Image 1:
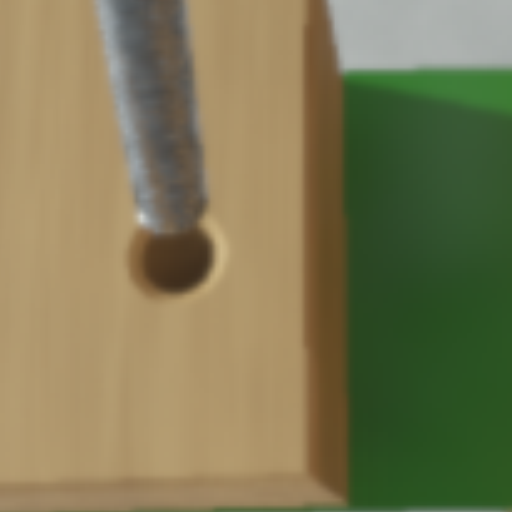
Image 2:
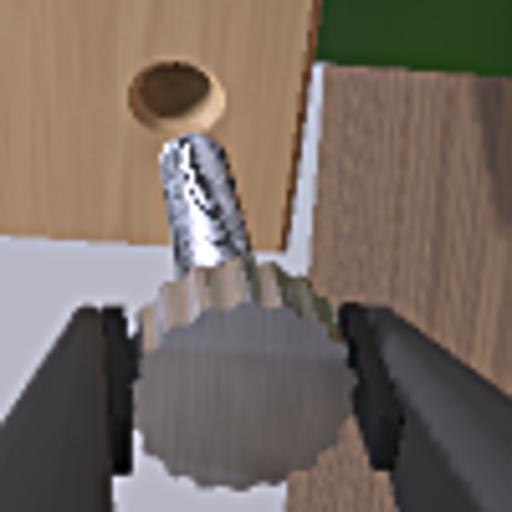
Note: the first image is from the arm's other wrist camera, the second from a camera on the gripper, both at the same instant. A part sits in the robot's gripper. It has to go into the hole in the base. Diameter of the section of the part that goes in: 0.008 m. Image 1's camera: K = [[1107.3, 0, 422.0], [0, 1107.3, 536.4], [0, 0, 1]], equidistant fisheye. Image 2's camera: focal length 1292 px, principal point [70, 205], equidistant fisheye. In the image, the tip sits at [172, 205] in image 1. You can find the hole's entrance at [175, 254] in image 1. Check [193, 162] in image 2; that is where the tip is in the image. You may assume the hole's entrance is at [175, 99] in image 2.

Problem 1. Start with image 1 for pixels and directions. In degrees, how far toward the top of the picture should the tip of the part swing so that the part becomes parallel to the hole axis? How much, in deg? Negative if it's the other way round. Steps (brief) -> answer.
Tip at [172, 205]
20 mm back along its center line: [153, 78]
If it were straight, that would be at [124, 138]
The difference has a component of 63.7 px toward the top of the picture
At about 9.81 px/mm, that's 63.7 / 9.81 = 6.5 mm
Its tail end leans asin(6.5 / 20) = 19° that way, so its tip points toward the bottom of the picture
Final answer: 19
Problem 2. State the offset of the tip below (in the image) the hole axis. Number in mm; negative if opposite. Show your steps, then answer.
Tip at [172, 205], hole at [175, 254]
Gap along the axis ≈ 13.3 mm
Pushed straight in, it lands at [197, 240]
Its miss has a component of 13.6 px toward the top of the picture
Scale that way ≈ 7.99 px/mm
Offset = 13.6 / 7.99 = 1.7 mm
Final answer: -1.7
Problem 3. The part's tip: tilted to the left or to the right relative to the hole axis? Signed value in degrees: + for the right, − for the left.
-6
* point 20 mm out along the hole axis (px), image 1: [132, 202]
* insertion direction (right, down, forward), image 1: [0.01, 0.02, 1.00]
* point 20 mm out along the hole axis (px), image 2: [167, 211]
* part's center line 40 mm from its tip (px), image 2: [232, 344]
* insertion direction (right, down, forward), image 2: [0.11, -0.70, 0.71]
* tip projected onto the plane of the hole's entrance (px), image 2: [197, 90]
